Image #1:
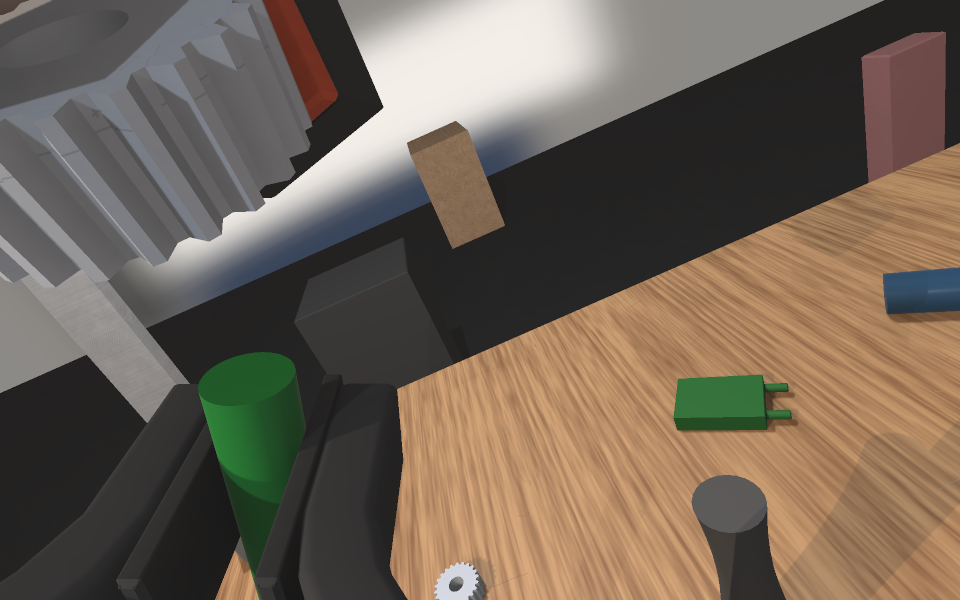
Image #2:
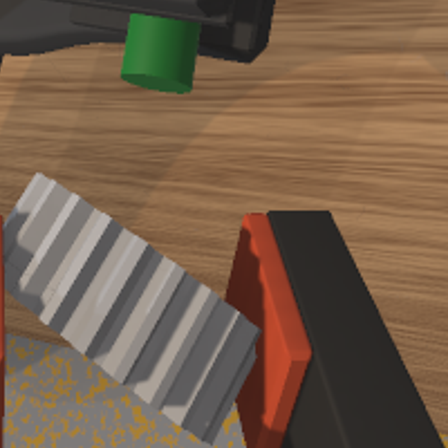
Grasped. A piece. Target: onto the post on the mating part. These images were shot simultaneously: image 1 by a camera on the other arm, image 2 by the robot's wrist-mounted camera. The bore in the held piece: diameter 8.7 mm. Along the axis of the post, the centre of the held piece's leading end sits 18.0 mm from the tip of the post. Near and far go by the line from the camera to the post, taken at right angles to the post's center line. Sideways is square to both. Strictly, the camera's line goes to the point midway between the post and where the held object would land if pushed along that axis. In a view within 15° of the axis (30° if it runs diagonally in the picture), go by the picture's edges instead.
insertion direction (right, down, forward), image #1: [-0.01, 0.88, 0.47]
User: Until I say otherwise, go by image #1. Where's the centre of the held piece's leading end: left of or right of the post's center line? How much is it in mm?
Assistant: left, 3.1 mm
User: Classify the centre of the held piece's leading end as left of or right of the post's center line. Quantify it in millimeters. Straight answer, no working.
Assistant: left, 3.1 mm
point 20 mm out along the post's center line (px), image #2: x=126, y=270
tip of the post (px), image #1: x=247, y=377
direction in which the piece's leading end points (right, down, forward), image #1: [0.14, 0.66, 0.74]
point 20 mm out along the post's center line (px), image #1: x=195, y=153
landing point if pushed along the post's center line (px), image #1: x=204, y=354
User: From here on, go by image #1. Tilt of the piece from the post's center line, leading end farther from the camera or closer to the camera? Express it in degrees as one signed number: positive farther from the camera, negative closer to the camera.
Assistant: 13.8
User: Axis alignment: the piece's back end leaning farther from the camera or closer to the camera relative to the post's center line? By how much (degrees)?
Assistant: closer, 13.8°
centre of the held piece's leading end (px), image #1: x=153, y=168
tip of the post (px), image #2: x=155, y=83
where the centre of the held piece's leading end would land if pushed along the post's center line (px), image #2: x=171, y=74
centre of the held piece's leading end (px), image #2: x=145, y=251
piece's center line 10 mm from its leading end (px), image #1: x=66, y=42
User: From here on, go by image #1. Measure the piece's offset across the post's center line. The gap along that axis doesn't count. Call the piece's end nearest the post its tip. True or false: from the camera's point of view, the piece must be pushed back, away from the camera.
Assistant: False
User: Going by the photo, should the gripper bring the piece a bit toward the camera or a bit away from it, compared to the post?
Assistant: A bit toward the camera, 5.8 mm.
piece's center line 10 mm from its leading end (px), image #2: x=91, y=344
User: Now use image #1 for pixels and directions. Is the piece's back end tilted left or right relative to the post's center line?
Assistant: left
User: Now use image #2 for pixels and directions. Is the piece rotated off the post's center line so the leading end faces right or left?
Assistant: right
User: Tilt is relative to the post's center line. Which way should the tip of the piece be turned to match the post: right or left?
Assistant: Left
